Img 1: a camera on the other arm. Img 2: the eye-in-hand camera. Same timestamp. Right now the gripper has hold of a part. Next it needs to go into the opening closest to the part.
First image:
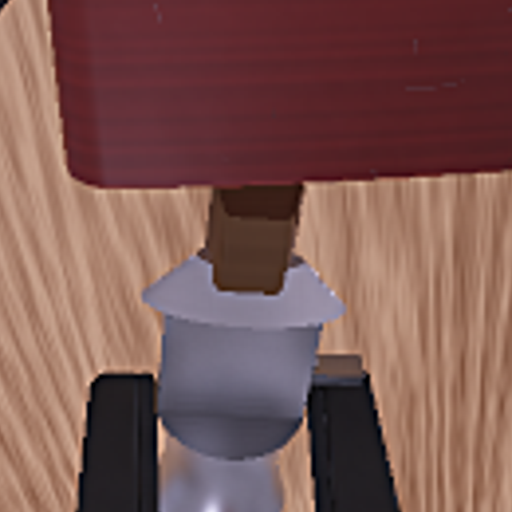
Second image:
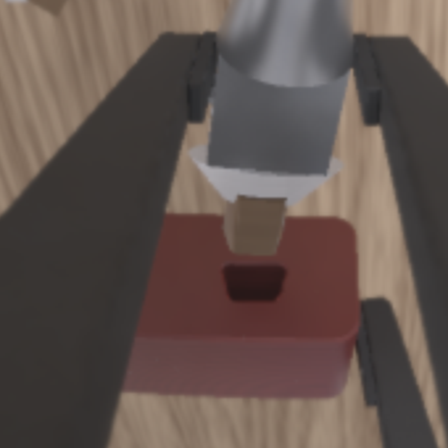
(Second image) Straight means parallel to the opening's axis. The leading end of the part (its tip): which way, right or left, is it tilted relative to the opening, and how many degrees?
Left, 8°
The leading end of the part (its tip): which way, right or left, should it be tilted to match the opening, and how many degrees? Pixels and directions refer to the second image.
Right, 8°
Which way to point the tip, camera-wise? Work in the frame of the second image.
Away from the camera.
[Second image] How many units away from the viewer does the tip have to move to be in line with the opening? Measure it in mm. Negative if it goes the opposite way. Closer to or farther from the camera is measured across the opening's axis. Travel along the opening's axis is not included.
-2.3
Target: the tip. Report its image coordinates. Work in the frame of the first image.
(259, 198)
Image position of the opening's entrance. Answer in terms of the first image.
(255, 124)
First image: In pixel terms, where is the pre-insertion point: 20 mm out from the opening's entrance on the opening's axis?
(261, 260)
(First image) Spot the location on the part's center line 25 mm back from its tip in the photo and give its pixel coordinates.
(241, 318)
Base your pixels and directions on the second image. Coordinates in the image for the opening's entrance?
(253, 281)
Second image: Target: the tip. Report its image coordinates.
(252, 242)
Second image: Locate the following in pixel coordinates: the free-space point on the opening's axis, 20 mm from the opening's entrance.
(251, 231)
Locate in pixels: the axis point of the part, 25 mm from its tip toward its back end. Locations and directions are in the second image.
(269, 143)
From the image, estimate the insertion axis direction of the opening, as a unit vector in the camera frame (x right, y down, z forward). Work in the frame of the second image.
[0.00, 0.71, 0.71]
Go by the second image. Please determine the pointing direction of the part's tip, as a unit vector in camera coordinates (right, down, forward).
[-0.13, 0.84, 0.52]
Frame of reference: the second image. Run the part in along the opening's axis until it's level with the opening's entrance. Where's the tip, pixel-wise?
(253, 271)
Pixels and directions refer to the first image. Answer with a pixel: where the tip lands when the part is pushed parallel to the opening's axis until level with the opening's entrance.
(255, 113)
